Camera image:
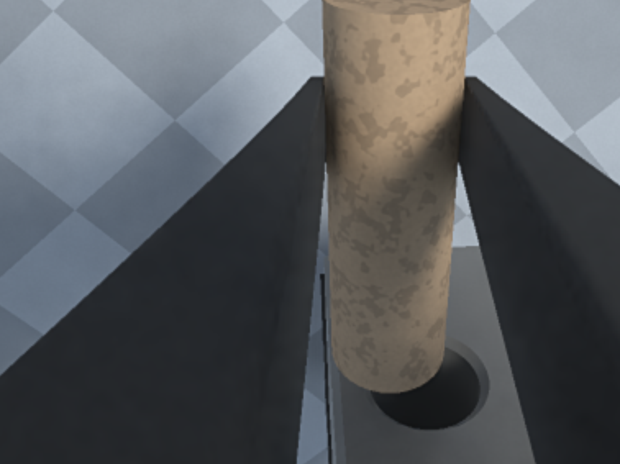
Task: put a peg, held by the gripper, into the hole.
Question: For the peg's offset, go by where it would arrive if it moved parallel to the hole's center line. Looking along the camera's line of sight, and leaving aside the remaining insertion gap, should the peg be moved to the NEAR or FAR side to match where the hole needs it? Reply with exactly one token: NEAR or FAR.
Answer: FAR
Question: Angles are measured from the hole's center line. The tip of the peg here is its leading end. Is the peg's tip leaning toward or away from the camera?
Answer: It's leaning away from the camera.
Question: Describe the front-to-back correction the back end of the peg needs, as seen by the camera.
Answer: Leaning away from the camera
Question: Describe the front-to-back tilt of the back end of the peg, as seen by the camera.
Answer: Leaning toward the camera
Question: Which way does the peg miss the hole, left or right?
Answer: left
